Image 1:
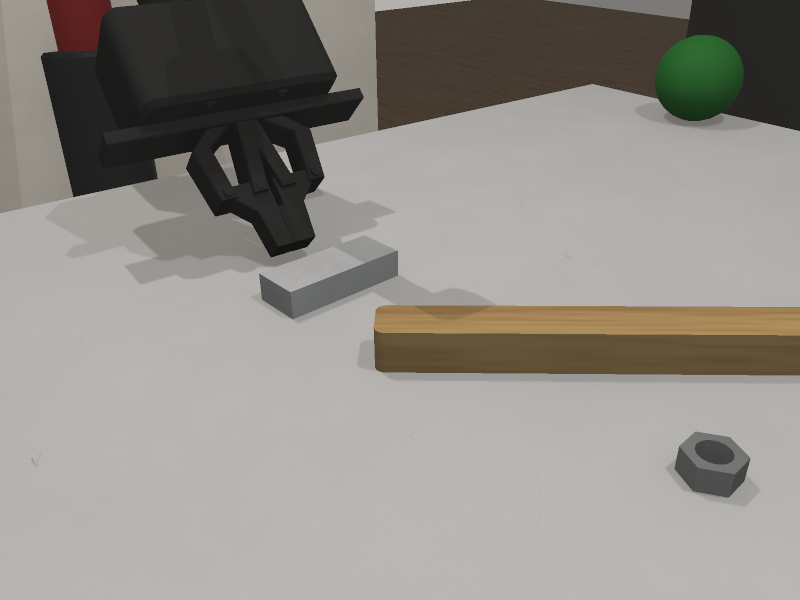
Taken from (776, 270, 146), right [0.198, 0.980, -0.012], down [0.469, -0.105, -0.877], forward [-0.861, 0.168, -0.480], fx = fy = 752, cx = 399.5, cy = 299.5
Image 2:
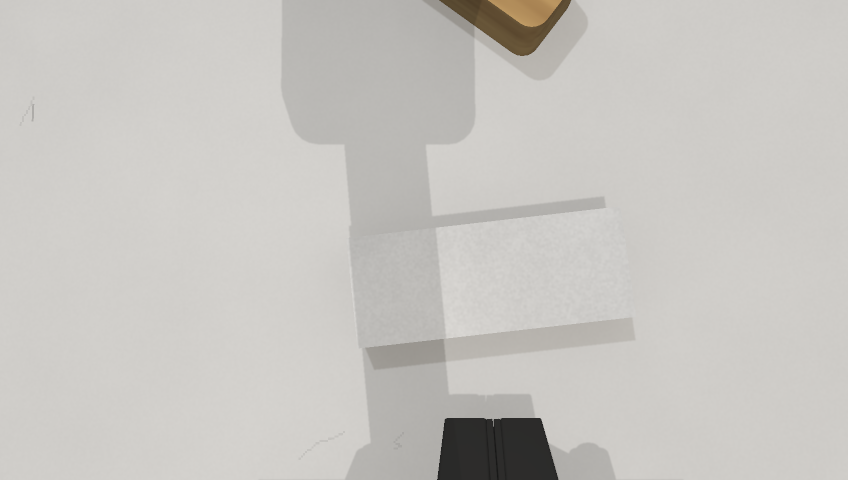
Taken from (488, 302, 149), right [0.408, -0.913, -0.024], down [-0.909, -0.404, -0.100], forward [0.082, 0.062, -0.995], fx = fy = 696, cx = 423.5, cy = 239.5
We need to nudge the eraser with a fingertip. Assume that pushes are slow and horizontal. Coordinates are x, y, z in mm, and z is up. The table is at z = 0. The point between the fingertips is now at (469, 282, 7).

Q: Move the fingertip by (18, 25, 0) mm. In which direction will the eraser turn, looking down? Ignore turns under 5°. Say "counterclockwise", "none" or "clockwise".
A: clockwise
